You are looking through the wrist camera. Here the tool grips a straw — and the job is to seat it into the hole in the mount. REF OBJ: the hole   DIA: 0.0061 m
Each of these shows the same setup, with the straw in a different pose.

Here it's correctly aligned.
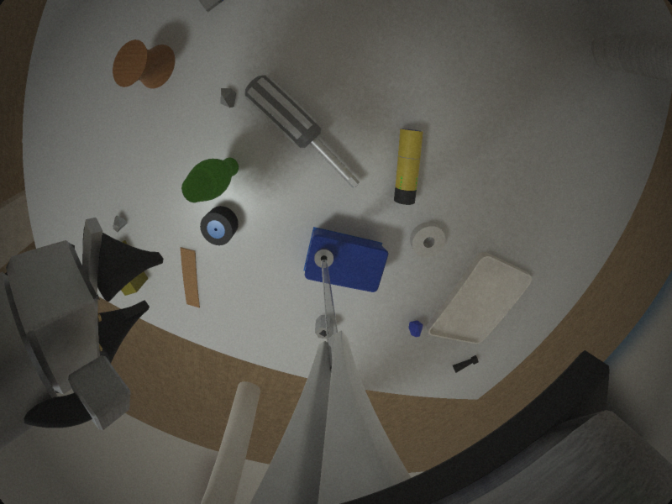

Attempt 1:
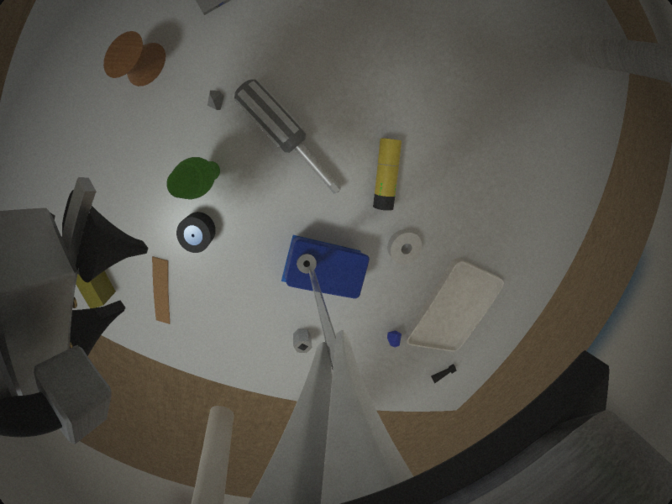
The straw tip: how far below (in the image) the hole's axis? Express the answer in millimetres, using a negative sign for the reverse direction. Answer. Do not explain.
6

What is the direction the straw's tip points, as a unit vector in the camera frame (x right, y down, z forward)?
[-0.16, -0.18, 0.97]

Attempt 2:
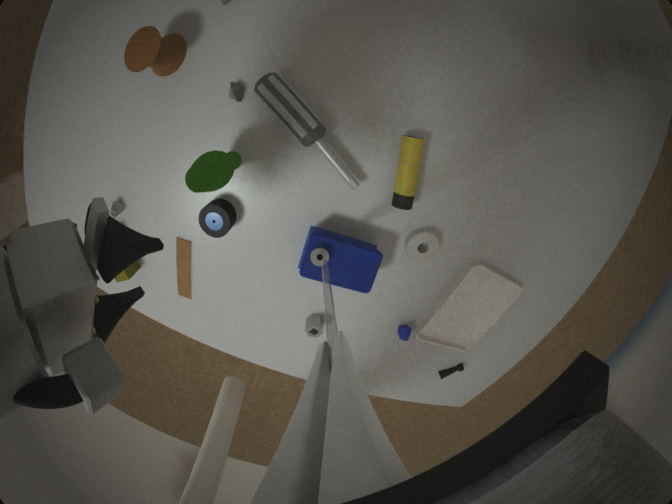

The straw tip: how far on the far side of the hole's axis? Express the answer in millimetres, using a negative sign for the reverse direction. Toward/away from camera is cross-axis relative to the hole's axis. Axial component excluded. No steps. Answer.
1

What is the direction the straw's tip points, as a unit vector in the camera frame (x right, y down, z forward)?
[-0.07, -0.25, 0.97]

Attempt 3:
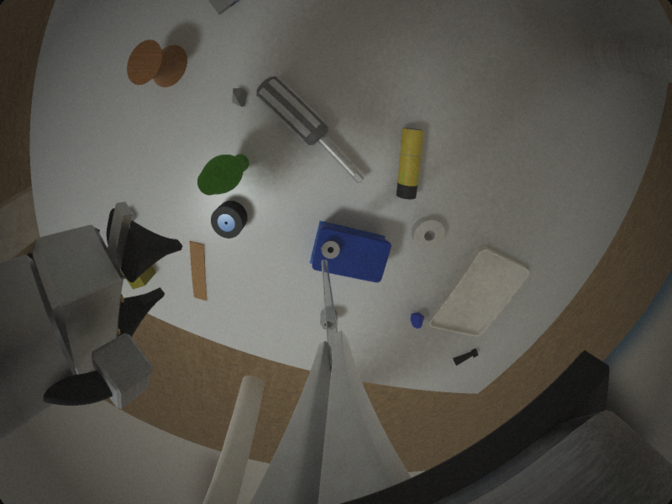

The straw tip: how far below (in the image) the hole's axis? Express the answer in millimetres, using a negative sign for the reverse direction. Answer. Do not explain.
5

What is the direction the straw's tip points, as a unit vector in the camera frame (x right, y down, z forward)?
[-0.07, -0.25, 0.97]

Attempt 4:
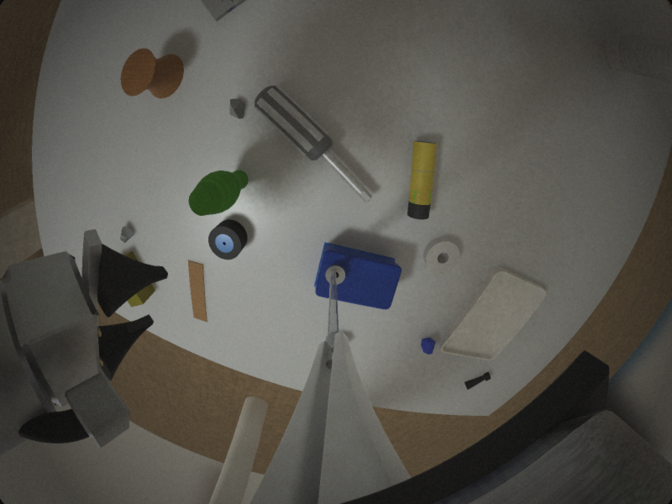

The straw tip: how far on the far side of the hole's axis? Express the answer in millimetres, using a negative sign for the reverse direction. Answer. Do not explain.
-2

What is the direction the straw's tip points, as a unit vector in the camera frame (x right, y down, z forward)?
[-0.01, -0.16, 0.99]

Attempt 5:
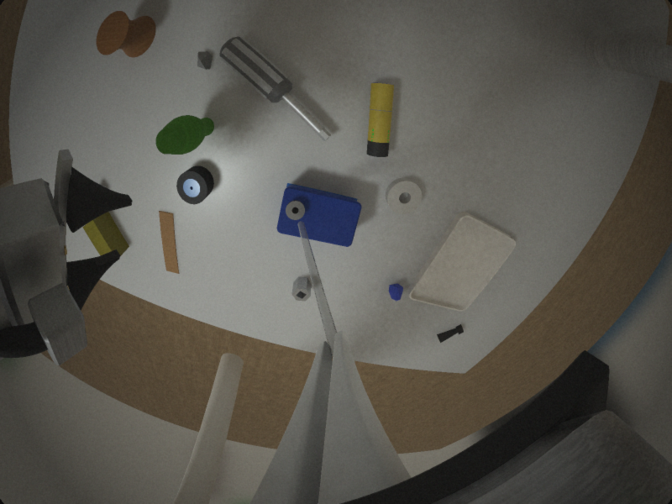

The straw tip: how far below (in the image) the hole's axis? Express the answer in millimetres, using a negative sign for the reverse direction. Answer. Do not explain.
7

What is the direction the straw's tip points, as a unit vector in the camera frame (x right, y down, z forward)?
[-0.23, -0.51, 0.83]
